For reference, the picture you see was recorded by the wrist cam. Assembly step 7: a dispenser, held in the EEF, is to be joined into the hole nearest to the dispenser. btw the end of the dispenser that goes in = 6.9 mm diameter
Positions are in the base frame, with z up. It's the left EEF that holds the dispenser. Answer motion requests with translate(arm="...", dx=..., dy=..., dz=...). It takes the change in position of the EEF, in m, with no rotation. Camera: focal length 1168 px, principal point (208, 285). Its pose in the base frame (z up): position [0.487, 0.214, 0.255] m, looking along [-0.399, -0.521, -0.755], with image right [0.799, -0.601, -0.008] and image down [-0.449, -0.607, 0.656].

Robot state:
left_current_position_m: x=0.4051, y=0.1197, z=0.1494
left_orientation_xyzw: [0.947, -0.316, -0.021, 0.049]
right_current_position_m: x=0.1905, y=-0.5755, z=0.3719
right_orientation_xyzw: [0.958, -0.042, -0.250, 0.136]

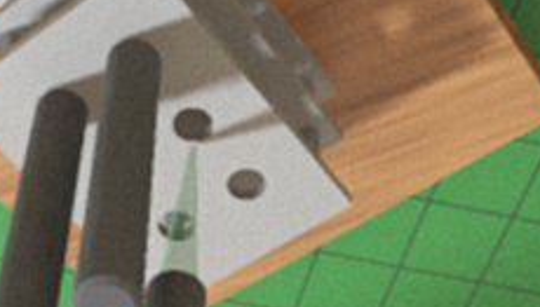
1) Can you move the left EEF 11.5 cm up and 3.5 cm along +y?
translate(arm="left", dx=0.0000, dy=0.0350, dz=0.1150)
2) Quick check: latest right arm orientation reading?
[0.958, -0.042, -0.250, 0.136]
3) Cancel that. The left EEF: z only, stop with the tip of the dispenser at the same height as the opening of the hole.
translate(arm="left", dx=0.0000, dy=0.0000, dz=-0.0018)
